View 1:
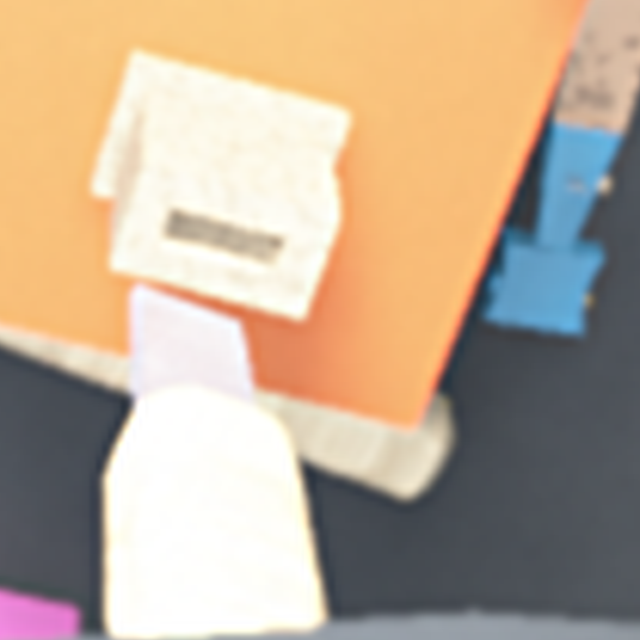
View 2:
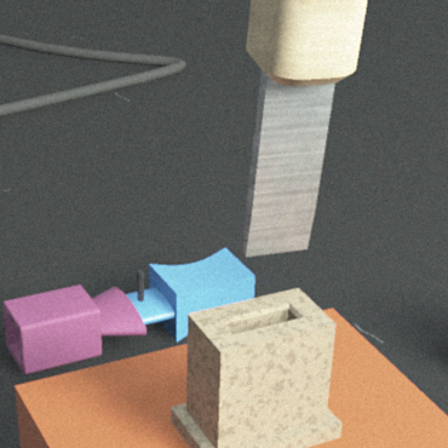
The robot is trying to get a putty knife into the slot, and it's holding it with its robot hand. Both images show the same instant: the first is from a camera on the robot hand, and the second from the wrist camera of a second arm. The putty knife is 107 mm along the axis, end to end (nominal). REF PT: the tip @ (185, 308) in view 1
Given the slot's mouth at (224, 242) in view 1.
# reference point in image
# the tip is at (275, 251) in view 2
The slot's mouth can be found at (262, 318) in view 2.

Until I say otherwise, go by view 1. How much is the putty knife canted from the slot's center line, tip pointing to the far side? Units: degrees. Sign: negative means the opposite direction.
6
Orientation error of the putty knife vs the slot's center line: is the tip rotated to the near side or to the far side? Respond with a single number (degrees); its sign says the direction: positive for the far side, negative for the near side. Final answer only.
6
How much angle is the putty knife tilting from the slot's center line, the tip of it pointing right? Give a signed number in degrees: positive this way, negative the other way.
-2
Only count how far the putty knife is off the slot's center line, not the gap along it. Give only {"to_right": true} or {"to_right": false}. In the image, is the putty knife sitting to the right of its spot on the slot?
{"to_right": false}
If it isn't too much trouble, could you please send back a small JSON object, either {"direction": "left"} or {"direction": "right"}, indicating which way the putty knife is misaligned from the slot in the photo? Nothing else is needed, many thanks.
{"direction": "left"}
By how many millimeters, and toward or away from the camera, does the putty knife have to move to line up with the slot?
2 mm toward the camera.
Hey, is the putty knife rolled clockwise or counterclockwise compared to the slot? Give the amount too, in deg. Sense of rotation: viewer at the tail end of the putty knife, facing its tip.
6° clockwise
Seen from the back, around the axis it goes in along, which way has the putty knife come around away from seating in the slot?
Clockwise
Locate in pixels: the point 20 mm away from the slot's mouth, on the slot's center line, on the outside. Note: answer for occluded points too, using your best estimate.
(231, 345)
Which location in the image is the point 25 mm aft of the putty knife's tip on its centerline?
(197, 428)
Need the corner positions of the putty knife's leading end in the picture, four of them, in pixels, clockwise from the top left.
(137, 284), (237, 322), (233, 332), (132, 294)
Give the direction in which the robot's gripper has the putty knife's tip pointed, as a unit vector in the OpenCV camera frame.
[-0.05, -0.29, 0.96]
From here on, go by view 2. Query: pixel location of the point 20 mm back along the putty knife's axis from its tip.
(290, 138)
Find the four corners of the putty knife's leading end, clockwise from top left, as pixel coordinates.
(243, 252), (304, 245), (307, 249), (245, 257)
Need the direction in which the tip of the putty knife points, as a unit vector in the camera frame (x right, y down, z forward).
[-0.13, 0.78, 0.61]
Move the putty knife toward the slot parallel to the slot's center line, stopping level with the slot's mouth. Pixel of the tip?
(271, 305)
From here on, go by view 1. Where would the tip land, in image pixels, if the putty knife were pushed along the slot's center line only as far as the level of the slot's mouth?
(184, 258)
